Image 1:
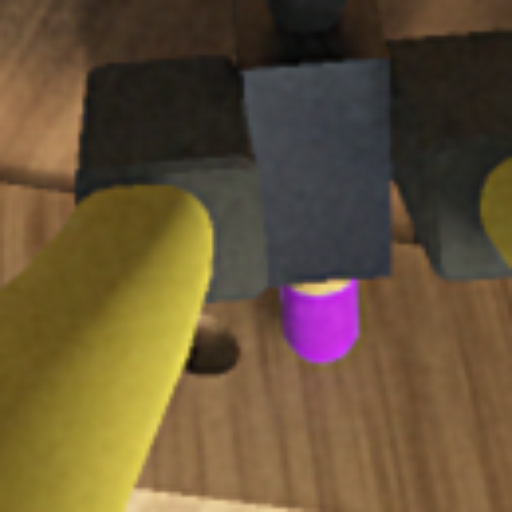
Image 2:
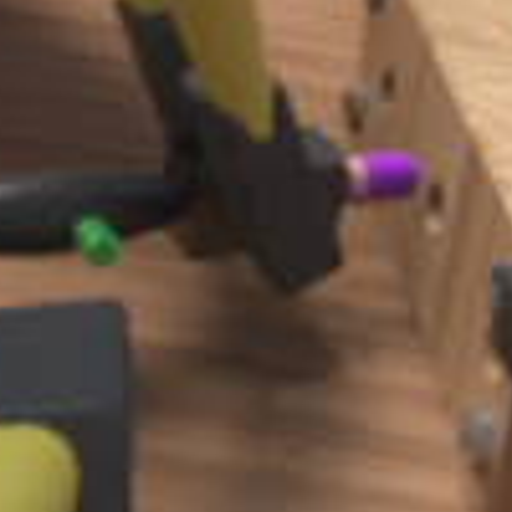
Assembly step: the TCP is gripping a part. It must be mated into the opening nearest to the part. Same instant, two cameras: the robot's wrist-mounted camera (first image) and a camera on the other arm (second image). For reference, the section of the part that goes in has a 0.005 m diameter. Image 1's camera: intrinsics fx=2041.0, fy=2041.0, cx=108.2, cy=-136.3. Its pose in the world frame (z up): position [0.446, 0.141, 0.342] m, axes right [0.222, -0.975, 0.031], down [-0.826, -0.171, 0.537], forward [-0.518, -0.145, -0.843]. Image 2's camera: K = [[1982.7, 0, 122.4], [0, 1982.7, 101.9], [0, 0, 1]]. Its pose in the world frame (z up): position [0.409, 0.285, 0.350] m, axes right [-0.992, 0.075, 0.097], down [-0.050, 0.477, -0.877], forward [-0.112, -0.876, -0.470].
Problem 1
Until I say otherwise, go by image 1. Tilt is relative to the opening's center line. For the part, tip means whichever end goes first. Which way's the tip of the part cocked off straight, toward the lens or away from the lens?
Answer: Away
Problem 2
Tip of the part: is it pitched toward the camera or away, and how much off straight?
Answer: Away, 8°
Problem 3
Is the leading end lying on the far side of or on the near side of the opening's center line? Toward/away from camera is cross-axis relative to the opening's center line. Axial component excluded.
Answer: Far side
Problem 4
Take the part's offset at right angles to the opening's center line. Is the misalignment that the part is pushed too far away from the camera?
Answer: Yes
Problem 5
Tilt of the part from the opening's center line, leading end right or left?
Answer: Right
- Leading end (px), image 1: (320, 338)
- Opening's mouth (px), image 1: (197, 343)
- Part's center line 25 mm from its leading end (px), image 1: (308, 47)
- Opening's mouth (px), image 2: (434, 205)
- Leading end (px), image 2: (409, 175)
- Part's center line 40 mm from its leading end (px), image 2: (68, 211)
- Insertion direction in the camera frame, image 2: [0.99, 0.05, 0.11]
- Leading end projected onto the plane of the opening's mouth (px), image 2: (416, 175)
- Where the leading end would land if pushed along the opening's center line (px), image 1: (317, 347)
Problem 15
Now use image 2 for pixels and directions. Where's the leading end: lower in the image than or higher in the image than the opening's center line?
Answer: Higher
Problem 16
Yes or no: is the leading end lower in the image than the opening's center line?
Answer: No
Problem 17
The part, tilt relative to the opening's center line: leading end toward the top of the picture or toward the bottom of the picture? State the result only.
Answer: Up
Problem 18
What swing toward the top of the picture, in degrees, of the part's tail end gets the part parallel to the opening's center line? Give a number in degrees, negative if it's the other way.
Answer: 8
